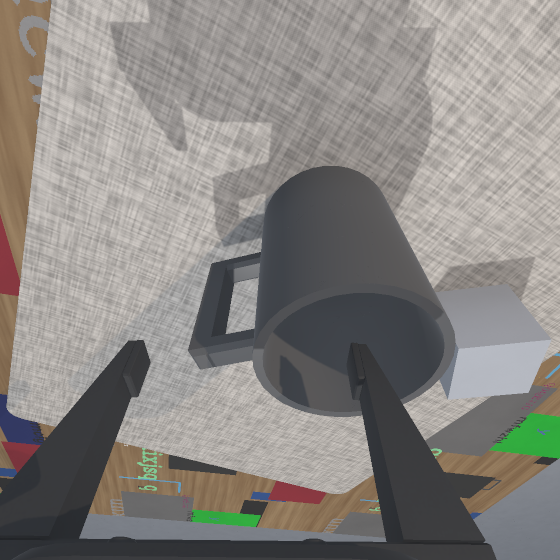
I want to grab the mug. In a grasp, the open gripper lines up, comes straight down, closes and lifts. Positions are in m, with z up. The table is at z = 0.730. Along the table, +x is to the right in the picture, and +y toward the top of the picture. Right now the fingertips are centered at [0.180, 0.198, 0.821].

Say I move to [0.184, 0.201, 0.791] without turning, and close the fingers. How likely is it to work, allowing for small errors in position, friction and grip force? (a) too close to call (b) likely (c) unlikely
b
